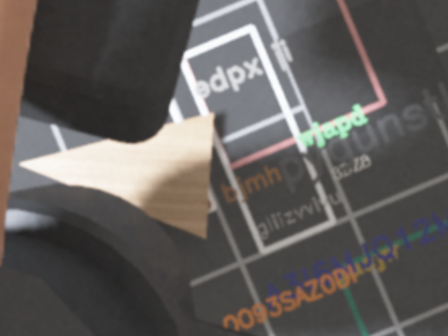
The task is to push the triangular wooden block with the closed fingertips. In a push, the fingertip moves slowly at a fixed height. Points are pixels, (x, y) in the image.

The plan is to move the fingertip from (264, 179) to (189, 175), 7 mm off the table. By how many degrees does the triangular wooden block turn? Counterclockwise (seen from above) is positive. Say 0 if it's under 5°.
0
